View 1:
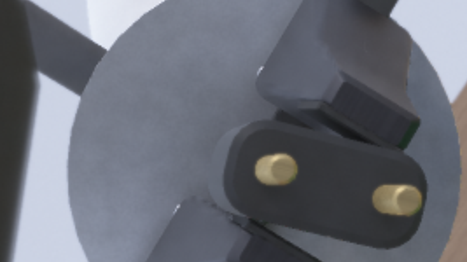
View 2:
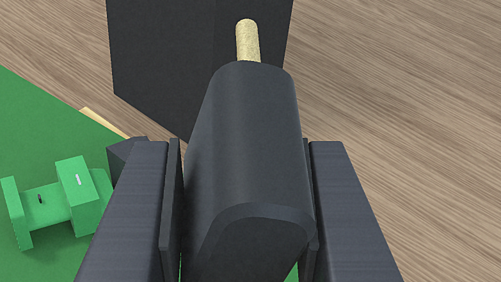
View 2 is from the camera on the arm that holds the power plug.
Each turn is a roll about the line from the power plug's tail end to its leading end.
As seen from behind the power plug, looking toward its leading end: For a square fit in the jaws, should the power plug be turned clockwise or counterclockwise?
Counterclockwise

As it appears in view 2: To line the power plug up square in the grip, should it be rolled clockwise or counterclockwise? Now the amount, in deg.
Counterclockwise, 17 degrees

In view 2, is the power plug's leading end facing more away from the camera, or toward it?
Away
